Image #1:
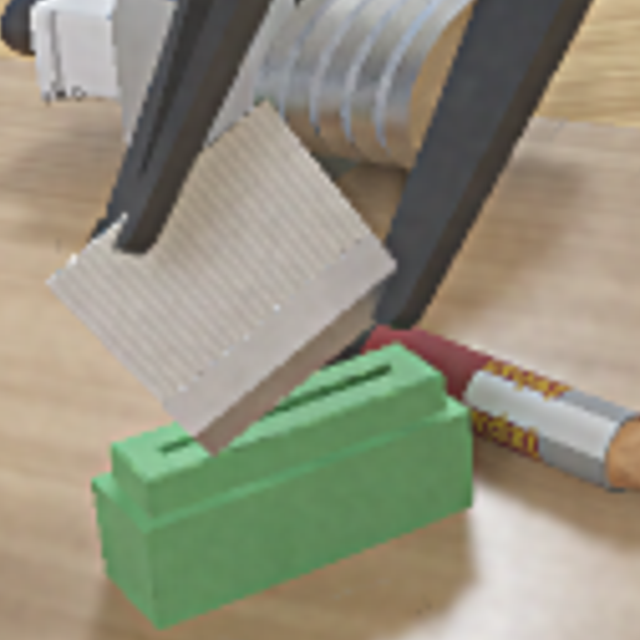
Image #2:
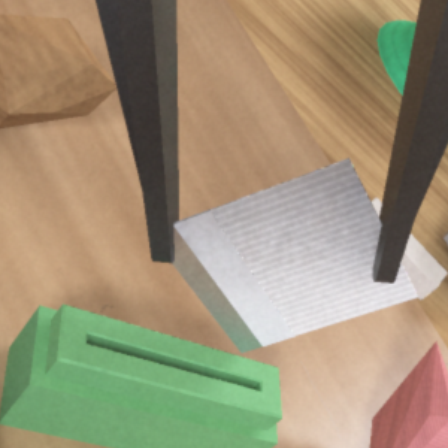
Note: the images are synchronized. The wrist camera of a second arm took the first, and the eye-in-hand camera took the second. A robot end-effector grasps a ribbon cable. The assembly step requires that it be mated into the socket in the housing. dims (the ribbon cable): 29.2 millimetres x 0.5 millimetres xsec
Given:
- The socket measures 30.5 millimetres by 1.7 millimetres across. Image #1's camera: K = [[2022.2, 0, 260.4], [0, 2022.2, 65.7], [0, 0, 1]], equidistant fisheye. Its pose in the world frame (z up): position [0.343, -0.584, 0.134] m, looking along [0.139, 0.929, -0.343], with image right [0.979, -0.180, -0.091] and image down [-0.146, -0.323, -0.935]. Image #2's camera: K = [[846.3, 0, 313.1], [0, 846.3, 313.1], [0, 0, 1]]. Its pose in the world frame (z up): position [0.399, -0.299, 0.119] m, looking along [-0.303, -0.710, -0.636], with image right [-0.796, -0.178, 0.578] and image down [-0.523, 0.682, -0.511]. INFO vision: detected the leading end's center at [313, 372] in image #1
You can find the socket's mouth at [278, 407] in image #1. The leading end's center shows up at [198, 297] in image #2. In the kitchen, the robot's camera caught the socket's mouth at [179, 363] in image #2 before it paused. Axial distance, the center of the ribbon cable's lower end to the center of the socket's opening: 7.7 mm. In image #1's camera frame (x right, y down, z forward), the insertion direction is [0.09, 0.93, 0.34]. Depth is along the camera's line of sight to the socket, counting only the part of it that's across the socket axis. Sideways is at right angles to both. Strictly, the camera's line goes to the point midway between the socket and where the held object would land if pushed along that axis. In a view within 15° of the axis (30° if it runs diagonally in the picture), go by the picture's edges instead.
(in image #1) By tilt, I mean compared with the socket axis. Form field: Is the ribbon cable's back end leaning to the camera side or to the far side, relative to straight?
The back end leans 15.7° to the camera side.

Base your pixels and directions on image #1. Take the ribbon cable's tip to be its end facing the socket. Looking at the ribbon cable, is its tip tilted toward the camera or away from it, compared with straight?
away

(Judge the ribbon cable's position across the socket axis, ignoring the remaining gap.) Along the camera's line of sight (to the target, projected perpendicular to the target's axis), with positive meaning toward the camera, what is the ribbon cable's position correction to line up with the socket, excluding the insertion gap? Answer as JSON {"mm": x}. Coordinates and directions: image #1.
{"mm": -6.4}

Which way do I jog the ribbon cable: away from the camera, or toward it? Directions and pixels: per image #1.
away

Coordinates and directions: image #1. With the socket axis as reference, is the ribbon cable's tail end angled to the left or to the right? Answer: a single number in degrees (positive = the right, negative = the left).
-27.4

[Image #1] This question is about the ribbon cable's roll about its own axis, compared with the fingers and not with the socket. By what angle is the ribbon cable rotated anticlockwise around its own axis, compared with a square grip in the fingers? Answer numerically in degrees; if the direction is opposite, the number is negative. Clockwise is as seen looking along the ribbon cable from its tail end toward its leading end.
6.4

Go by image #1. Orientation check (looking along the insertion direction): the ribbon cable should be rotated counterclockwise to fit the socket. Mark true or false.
True

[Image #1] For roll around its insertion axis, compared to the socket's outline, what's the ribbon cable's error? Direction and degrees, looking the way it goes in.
Clockwise 9.0°

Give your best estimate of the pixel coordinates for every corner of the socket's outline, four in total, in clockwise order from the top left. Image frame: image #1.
[157, 446], [387, 364], [395, 370], [163, 452]

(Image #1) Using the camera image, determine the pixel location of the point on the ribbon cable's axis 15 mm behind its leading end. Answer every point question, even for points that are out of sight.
[240, 289]

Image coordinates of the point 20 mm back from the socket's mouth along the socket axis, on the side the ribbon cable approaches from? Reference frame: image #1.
[263, 251]

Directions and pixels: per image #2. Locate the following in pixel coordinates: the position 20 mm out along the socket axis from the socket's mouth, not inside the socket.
[246, 296]

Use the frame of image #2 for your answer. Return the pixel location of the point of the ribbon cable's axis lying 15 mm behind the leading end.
[285, 267]

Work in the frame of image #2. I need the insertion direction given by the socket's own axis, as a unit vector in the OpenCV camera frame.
[-0.58, 0.51, 0.64]

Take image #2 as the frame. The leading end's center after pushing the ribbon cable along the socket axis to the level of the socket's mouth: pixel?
[175, 321]

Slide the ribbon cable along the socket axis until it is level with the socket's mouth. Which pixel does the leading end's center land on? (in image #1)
[319, 432]

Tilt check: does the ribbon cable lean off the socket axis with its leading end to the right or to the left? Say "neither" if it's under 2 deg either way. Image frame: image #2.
Left

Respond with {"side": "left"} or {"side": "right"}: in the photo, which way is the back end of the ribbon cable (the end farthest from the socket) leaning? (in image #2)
{"side": "right"}
